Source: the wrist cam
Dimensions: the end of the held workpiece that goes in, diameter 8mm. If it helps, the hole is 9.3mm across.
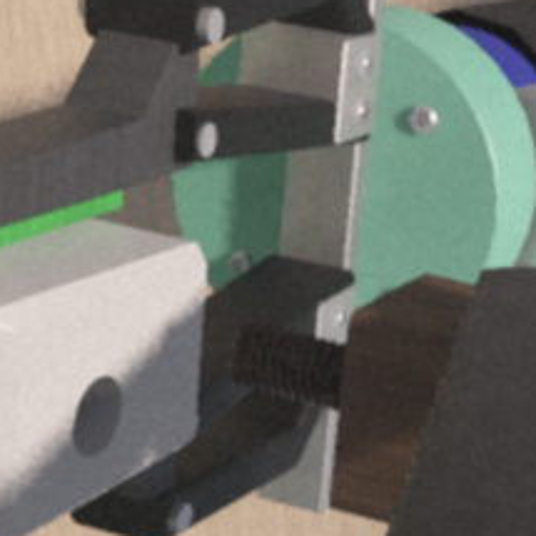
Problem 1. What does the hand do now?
Shift the held workpiece 11 mm down in the image and 12 mm closer to the camera. Then guide it straight in.
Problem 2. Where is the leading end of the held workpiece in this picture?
(244, 352)
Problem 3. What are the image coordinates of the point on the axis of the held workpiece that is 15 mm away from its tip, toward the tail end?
(361, 382)
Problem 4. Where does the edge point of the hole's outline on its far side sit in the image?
(119, 420)
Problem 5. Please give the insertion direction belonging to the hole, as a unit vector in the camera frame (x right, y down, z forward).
[-0.94, -0.24, 0.25]
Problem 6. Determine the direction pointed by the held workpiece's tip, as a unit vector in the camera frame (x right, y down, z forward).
[-0.94, -0.24, 0.25]
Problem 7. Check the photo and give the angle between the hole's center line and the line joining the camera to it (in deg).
60
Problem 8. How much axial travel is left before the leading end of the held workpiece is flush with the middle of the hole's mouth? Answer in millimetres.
9 mm
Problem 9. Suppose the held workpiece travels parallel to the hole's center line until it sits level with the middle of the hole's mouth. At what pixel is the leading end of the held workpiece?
(173, 334)
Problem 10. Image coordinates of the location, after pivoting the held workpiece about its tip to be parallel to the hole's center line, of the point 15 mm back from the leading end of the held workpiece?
(361, 382)
